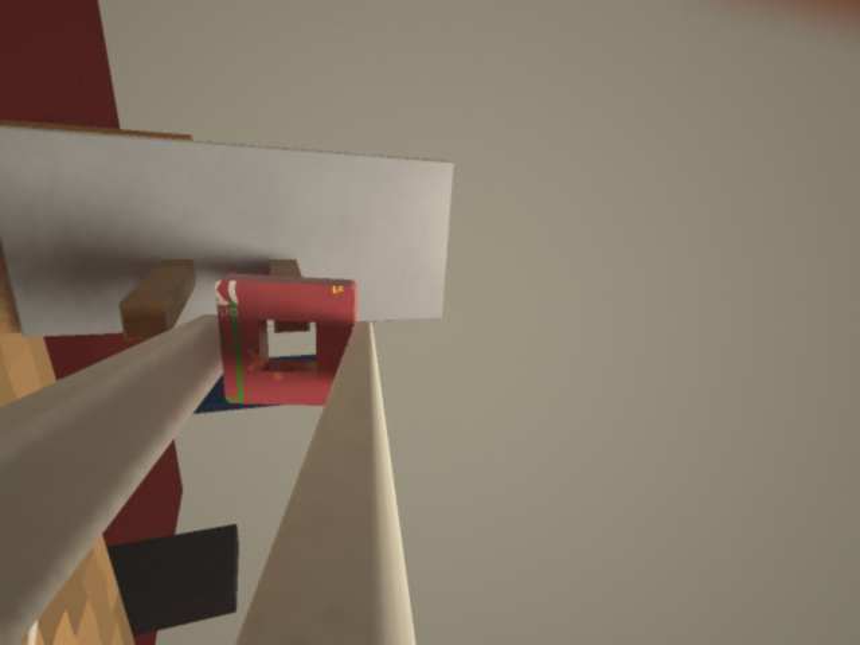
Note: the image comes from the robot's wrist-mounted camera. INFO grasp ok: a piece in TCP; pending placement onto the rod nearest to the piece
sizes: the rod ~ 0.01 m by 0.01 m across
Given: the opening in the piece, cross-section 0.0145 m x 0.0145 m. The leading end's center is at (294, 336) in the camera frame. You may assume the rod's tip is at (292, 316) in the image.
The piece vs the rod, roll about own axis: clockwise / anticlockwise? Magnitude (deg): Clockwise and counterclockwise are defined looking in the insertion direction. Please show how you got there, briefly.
Across its leading end, its midline runs from (230, 333) to (356, 339)
Matched to the rod, that would run from (230, 333) to (356, 339)
So it's rolled about 0°
Answer: 0°
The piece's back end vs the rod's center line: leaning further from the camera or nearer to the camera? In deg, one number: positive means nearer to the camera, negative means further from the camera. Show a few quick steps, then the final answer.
Leading end at (294, 336)
10 mm back along its center line: (285, 350)
If it were straight, that would be at (296, 350)
The difference has a component of 0.8 px nearer to the camera
At about 3.6 px/mm, that's 0.8 / 3.6 = 0.2 mm
Its back end leans asin(0.2 / 10) = 1° that way, so its leading end points further from the camera
Answer: 1
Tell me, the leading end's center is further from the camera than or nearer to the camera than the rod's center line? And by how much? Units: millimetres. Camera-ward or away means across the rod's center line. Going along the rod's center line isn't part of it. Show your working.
Leading end at (294, 336), rod at (292, 316)
Gap along the axis ≈ 5.1 mm
Pushed straight on, it lands at (293, 330)
Its miss has a component of 13.7 px further from the camera
Scale that way ≈ 3.31 px/mm
Offset = 13.7 / 3.31 = 4.1 mm
Answer: 4.1 mm further
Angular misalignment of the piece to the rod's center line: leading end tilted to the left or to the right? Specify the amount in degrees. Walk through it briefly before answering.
Leading end at (294, 336)
10 mm back along its center line: (285, 350)
If it were straight, that would be at (296, 350)
The difference has a component of 11.4 px to the left
At about 4.06 px/mm, that's 11.4 / 4.06 = 2.8 mm
Its back end leans asin(2.8 / 10) = 16° that way, so its leading end points to the right
Answer: 16° right
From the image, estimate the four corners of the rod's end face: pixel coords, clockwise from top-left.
(276, 303), (307, 302), (307, 329), (277, 331)
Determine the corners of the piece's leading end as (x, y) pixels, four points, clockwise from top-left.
(225, 272), (357, 279), (356, 393), (235, 389)
